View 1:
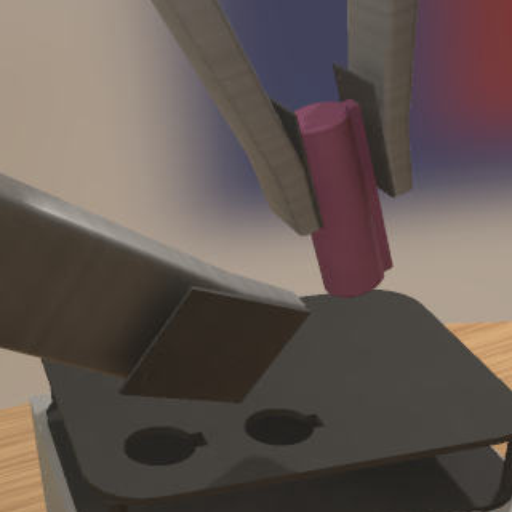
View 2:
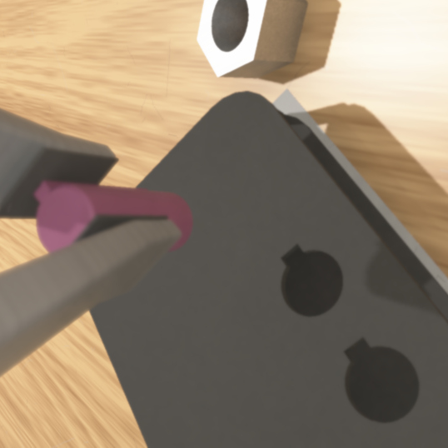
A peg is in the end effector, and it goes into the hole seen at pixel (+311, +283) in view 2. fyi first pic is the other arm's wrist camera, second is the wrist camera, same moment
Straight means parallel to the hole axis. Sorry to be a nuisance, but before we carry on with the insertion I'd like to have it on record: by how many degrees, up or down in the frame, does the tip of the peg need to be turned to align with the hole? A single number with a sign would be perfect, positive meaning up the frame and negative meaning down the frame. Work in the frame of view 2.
-9°
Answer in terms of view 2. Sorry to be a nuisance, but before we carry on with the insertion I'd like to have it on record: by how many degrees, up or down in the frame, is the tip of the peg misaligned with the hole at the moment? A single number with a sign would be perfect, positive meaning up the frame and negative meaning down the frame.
+9°
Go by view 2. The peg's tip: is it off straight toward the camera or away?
Away, by 14°.
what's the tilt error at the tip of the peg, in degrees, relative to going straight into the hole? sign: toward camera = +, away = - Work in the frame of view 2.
-14°
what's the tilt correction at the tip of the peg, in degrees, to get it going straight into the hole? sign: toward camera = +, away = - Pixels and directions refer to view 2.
+14°
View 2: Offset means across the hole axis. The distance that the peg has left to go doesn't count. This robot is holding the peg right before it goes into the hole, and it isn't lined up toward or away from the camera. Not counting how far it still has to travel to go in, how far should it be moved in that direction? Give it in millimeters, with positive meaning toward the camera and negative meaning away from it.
+26 mm
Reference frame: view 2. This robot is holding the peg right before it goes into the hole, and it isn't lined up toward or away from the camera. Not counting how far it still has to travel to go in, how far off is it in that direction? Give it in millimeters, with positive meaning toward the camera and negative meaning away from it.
-26 mm
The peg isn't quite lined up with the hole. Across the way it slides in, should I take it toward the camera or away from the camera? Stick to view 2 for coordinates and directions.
toward
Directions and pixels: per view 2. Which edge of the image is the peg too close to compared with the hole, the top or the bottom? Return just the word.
top
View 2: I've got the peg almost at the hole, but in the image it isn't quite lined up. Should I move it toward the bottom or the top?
bottom
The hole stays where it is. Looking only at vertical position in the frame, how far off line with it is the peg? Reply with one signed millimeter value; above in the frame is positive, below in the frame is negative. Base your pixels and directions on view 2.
+3 mm
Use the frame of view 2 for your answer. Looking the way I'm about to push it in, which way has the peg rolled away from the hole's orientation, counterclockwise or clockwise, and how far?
Counterclockwise, 3°.
